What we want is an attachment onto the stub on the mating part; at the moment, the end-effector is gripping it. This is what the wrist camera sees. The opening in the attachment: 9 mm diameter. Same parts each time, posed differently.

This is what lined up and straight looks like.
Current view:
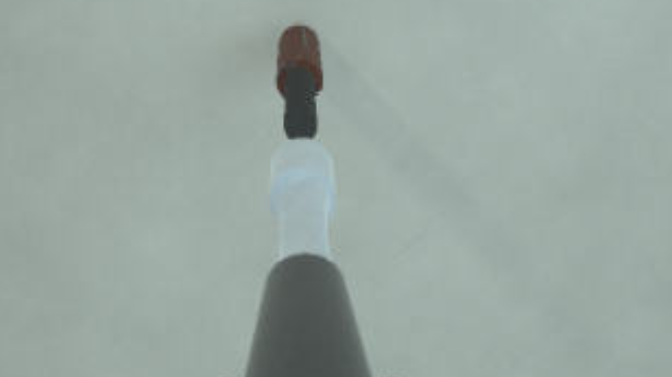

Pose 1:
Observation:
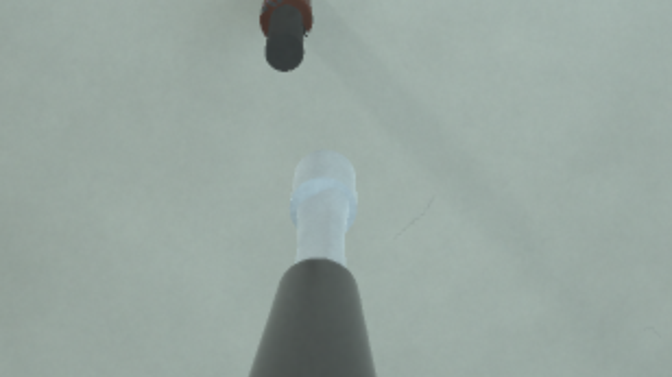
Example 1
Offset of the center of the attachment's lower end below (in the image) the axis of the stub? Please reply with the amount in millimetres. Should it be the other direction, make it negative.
27

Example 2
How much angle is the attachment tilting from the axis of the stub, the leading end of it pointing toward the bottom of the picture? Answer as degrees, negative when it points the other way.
-0.3

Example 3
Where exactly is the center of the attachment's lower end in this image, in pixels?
(324, 178)

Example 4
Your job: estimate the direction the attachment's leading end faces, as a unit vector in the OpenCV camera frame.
[-0.01, -0.24, 0.97]

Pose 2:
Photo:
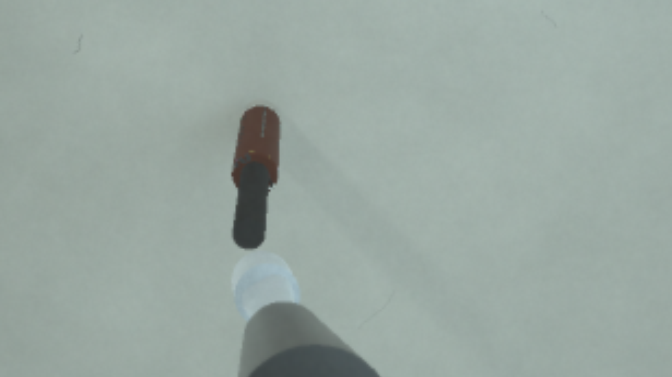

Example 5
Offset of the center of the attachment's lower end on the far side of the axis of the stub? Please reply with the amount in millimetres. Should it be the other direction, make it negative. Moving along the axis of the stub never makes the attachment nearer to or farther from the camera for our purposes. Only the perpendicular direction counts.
-2

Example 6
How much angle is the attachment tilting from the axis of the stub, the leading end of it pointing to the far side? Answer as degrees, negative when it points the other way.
16.6

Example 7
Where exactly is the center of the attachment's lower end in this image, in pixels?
(261, 280)

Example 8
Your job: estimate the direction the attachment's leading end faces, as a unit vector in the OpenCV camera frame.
[-0.15, 0.01, 0.99]
